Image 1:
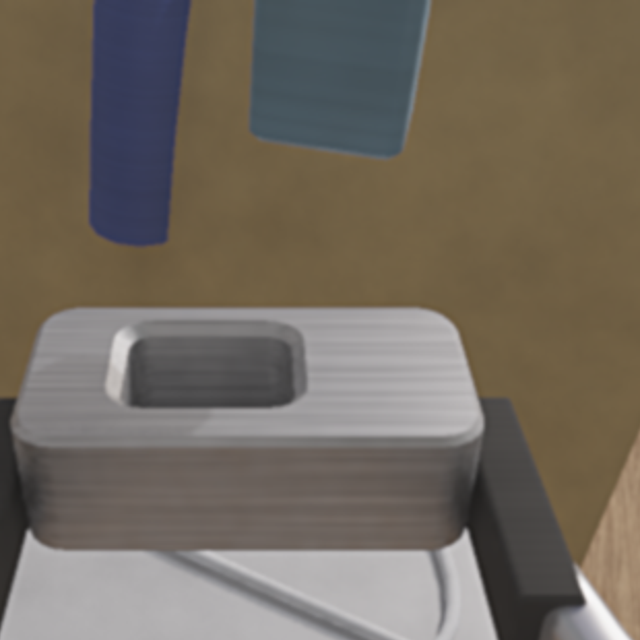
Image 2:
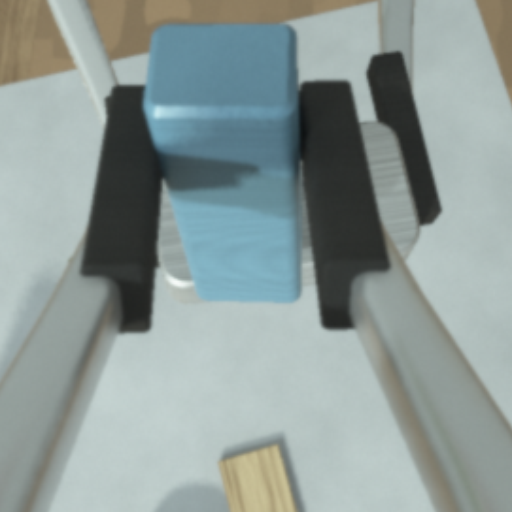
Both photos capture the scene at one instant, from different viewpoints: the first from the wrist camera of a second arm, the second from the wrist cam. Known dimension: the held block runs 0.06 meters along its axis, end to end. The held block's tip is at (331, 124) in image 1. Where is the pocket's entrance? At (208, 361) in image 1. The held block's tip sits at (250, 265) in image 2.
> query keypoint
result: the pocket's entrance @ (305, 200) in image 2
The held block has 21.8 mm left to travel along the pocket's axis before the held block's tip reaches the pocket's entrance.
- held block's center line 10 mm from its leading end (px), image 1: (340, 41)
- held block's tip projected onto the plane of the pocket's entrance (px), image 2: (249, 295)
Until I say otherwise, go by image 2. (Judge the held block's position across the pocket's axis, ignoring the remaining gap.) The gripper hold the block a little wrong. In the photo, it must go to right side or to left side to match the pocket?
Right side
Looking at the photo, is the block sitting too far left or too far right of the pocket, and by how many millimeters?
Too far left, 9 mm
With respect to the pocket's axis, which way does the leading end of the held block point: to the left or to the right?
right
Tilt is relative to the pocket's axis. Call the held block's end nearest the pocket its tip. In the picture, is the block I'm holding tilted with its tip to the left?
No
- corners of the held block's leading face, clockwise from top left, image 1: (274, 91), (404, 110), (392, 160), (254, 140)
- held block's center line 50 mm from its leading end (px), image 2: (227, 108)
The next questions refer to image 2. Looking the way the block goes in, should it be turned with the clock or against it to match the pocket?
Against it
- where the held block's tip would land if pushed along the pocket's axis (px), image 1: (322, 290)
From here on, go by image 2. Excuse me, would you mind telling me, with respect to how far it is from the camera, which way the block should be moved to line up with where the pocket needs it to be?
Farther from the camera
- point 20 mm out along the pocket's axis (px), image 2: (312, 164)
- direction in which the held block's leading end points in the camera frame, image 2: [0.09, 0.52, 0.85]
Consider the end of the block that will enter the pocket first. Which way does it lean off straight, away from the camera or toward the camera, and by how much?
Toward the camera, 8°
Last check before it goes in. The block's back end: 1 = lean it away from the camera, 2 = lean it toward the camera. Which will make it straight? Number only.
2
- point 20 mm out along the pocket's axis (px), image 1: (203, 201)
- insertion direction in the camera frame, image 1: [0.00, 0.78, 0.62]
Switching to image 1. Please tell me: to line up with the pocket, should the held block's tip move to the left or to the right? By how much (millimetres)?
left, 14 mm
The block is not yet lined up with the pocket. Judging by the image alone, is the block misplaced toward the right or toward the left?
Toward the right
